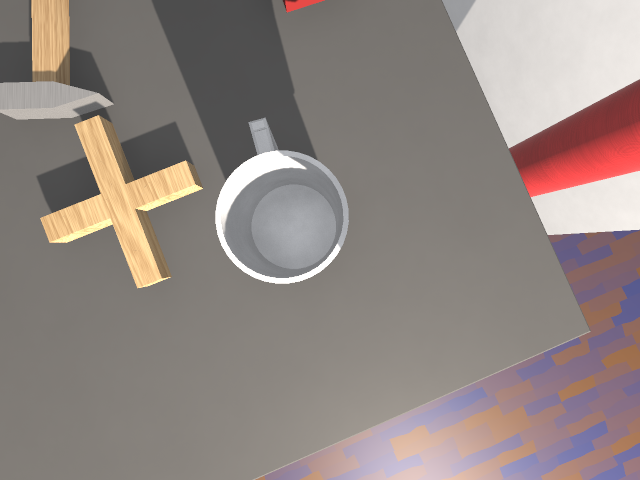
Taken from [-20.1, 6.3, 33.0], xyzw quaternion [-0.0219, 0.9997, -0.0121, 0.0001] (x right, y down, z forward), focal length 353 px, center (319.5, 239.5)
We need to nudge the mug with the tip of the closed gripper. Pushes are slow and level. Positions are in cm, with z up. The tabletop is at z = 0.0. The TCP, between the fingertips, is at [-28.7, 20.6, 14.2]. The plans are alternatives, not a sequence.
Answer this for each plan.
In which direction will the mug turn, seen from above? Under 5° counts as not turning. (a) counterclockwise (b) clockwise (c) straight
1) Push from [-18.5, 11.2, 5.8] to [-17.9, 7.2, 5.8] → c
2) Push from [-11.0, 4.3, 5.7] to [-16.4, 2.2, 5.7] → b
